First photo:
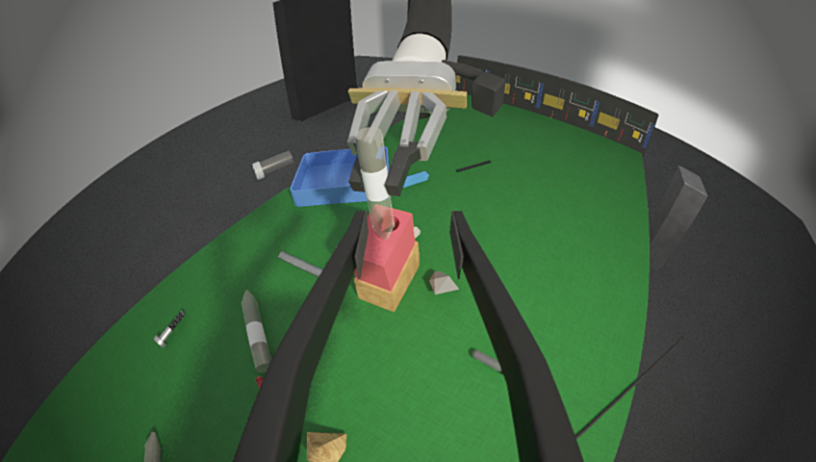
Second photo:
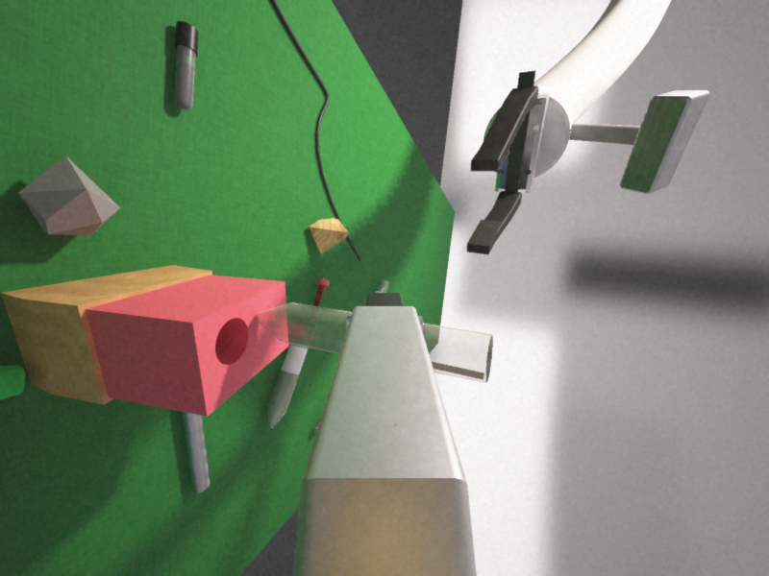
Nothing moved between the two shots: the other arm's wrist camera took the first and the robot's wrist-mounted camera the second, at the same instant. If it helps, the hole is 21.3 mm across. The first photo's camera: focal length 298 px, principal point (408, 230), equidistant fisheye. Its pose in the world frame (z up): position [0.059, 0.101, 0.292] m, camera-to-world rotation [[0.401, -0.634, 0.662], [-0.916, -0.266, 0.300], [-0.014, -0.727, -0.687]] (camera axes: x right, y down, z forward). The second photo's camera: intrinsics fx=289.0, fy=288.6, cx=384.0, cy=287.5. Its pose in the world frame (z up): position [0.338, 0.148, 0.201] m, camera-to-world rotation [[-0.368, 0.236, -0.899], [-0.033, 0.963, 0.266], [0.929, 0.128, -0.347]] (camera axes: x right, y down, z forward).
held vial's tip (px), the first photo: (385, 238)
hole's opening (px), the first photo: (389, 223)
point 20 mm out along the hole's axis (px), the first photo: (386, 210)
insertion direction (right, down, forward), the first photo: [0.08, 0.61, 0.79]
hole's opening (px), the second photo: (233, 341)
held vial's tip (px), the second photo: (258, 317)
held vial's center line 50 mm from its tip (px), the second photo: (349, 333)
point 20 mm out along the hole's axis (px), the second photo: (273, 346)
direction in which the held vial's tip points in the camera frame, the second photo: [-0.95, -0.12, 0.27]
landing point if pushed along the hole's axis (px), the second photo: (256, 316)
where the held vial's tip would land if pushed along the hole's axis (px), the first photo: (385, 239)
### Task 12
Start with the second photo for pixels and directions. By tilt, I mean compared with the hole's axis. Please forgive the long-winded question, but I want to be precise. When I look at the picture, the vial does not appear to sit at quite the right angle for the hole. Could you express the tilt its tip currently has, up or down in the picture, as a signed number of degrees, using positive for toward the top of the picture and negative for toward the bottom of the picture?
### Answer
+3°
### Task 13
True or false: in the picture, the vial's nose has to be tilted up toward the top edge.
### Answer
False
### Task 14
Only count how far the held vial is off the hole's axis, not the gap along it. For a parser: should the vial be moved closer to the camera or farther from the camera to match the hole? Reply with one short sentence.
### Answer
It should be moved closer to the camera.
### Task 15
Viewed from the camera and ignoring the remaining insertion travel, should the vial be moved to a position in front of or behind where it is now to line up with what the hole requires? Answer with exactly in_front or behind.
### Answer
in_front
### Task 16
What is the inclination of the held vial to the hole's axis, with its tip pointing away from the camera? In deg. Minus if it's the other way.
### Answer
4
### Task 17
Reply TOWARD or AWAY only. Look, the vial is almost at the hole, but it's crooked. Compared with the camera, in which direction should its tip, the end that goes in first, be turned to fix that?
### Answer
TOWARD
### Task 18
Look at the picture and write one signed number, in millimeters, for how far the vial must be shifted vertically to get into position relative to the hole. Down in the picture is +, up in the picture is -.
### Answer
+13 mm
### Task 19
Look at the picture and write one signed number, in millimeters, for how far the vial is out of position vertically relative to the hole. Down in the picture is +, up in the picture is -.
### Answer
-13 mm
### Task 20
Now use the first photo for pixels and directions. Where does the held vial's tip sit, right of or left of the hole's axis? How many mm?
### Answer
left, 6 mm
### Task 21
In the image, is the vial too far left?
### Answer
Yes
